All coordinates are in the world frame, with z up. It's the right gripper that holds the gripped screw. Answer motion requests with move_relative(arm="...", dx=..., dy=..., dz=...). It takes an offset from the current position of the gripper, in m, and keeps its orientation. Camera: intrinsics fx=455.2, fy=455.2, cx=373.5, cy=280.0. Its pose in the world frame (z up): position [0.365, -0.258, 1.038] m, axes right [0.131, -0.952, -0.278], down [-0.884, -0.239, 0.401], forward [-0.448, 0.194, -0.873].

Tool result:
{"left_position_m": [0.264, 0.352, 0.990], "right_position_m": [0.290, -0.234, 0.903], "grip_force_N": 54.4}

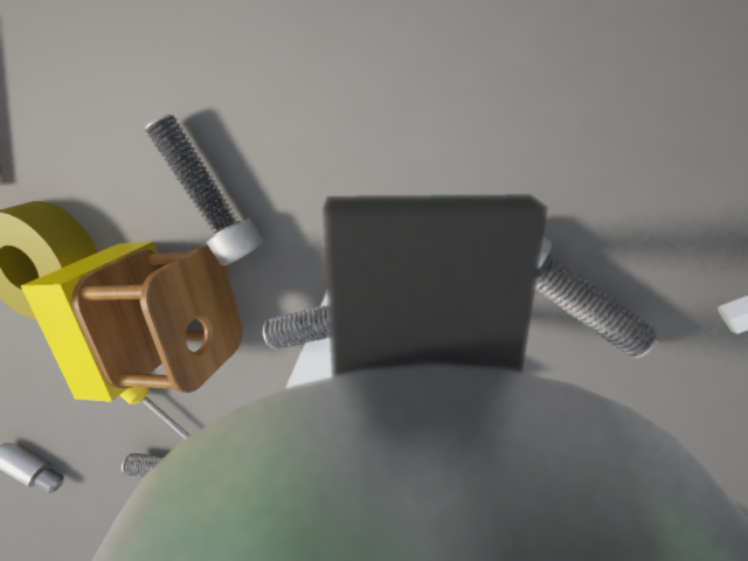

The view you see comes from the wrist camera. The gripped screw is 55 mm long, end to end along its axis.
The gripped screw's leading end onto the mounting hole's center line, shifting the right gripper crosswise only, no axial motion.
move_relative(arm="right", dx=-0.001, dy=0.000, dz=0.000)
